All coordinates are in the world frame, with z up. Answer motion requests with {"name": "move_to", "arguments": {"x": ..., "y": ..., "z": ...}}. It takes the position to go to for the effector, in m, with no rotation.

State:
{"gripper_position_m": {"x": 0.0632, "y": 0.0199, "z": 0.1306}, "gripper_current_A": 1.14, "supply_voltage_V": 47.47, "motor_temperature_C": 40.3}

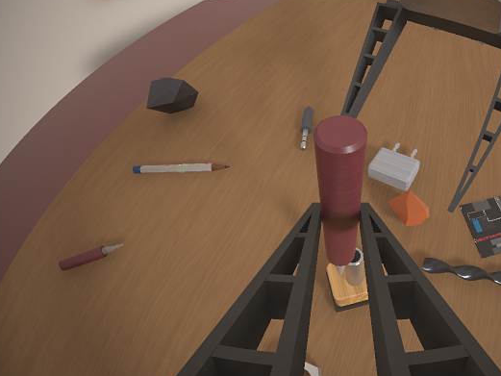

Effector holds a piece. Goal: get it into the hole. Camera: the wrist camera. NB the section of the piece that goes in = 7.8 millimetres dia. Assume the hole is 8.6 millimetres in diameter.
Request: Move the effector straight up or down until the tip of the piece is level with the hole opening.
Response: {"name": "move_to", "arguments": {"x": 0.0632, "y": 0.0199, "z": 0.1218}}

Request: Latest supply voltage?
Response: 47.47 V
